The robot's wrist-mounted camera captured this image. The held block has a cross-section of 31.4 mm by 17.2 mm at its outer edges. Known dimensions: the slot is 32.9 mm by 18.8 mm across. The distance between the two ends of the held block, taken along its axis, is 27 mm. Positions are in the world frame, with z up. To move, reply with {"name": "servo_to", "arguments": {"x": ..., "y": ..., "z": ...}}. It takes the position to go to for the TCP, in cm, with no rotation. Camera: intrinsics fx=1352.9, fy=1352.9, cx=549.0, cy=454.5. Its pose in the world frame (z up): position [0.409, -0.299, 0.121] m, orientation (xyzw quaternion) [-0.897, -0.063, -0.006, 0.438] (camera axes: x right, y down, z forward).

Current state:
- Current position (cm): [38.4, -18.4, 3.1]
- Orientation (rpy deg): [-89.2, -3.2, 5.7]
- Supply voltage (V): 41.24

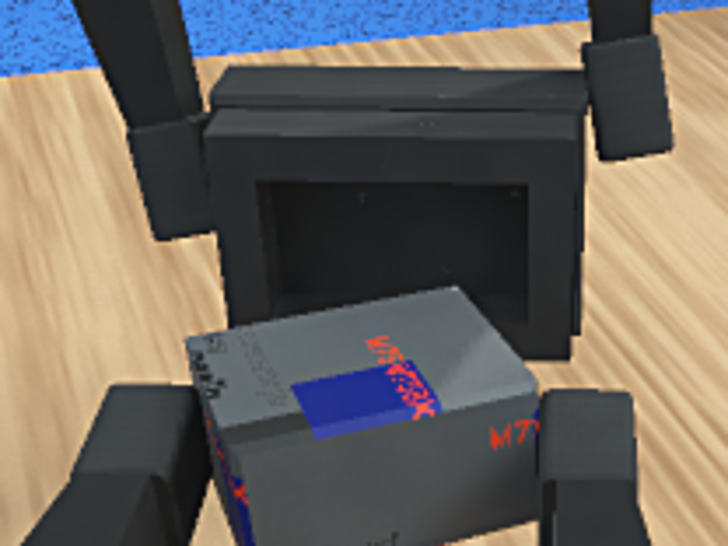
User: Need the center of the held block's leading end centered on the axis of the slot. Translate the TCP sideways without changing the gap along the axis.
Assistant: {"name": "servo_to", "arguments": {"x": 39.0, "y": -18.3, "z": 3.9}}
